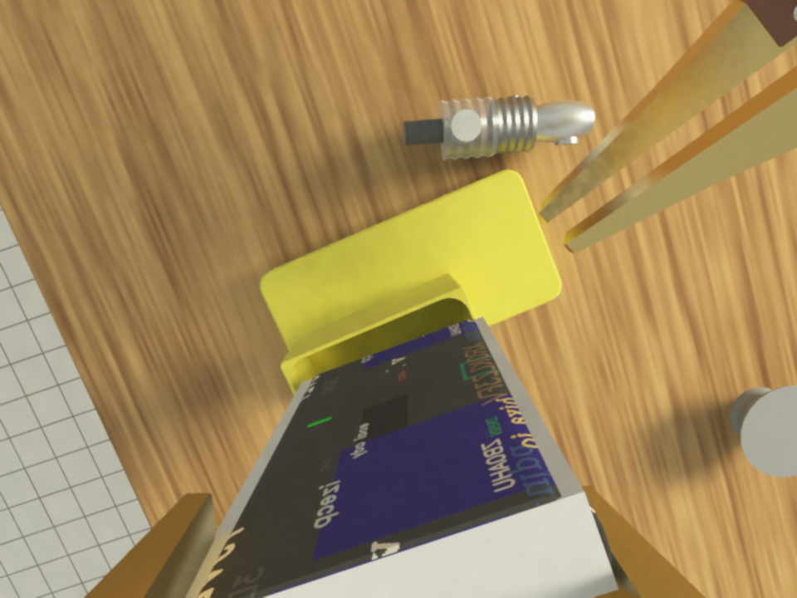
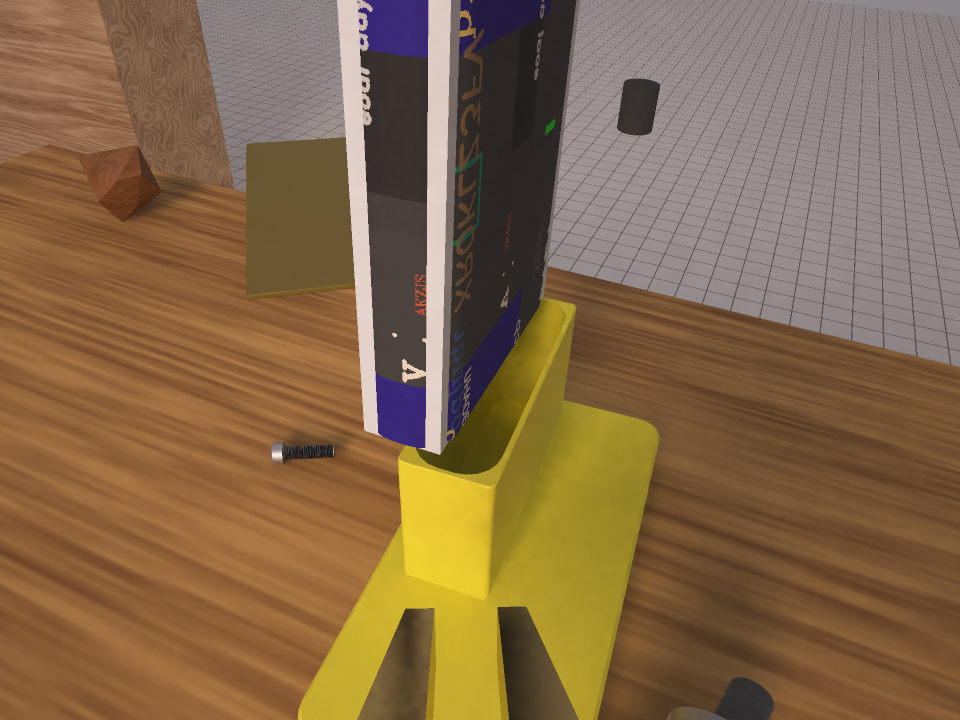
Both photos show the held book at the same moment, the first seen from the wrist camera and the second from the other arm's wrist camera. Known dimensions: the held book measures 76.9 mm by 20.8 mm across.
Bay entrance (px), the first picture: (382,352)
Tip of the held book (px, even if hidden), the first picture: (400,370)
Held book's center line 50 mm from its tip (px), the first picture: (397,422)
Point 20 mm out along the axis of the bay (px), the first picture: (381,367)
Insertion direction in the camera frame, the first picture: [-0.02, -0.18, 0.98]
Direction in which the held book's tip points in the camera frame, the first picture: [0.02, -0.19, 0.98]
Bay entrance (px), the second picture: (499,371)
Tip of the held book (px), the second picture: (466,354)
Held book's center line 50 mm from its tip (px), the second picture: (475,169)
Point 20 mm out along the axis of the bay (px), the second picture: (503,310)
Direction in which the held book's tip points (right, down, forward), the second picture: [-0.05, 0.80, 0.60]
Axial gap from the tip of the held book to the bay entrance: 6.8 mm
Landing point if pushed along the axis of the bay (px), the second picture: (465,374)
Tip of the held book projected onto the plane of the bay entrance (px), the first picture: (400,365)
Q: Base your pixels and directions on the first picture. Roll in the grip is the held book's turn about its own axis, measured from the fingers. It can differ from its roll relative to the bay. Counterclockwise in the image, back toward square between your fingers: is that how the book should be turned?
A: No
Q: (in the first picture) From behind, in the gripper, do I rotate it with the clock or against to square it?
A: with
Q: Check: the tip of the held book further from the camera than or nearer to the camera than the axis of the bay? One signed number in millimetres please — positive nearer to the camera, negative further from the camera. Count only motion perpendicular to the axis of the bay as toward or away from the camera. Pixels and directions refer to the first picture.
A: -5.8
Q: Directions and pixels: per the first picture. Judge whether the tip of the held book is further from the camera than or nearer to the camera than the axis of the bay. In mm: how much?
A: Further, 5.8 mm
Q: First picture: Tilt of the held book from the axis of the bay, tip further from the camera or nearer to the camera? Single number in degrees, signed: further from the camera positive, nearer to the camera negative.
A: -1
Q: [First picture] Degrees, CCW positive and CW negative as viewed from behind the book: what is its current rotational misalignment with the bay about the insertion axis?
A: -2°
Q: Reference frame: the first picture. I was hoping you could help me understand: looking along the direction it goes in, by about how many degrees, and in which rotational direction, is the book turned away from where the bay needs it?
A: 2° clockwise
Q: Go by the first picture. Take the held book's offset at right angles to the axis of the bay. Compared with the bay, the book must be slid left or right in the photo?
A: Left
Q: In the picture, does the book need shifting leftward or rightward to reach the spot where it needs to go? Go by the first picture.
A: It needs shifting leftward.
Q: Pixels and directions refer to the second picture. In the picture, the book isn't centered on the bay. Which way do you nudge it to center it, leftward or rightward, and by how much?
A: Rightward, 9.0 mm
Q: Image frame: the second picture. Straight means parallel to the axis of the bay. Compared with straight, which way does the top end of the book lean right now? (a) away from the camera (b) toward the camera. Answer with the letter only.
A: a
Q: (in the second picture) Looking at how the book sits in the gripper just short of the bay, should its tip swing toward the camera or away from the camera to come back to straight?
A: Its tip should swing 2° away from the camera.
